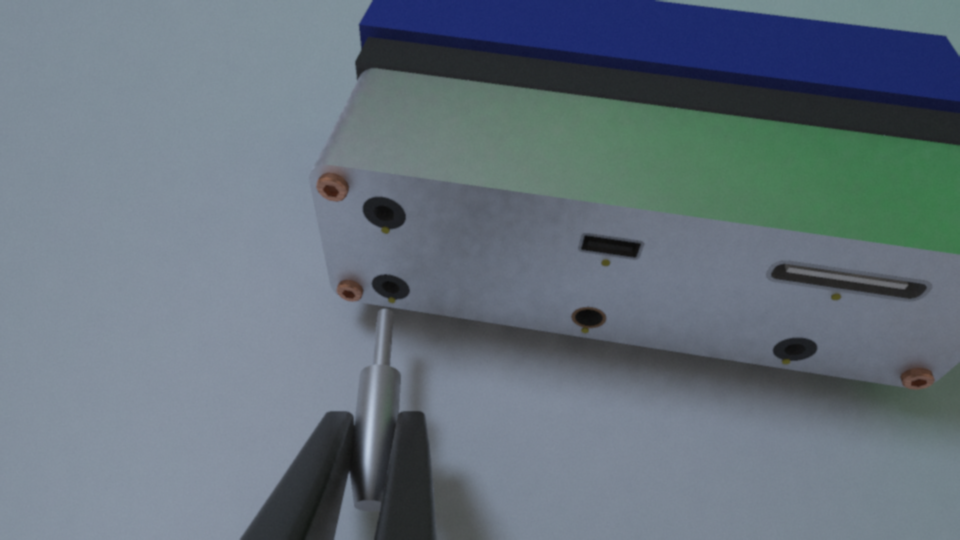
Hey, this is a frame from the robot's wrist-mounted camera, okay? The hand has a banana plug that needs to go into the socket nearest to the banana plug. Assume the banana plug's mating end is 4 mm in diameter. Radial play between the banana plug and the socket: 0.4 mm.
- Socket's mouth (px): (390, 287)
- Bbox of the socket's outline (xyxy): [381, 281, 399, 293]
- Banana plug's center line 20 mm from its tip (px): (379, 383)
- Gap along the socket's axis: 7.7 mm
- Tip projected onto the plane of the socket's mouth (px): (393, 288)

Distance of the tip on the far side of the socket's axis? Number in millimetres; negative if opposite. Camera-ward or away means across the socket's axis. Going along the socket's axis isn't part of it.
0.0

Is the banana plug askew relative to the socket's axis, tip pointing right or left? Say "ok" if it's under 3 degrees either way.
Left

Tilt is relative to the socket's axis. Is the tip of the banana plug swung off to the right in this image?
No.
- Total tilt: 11 degrees
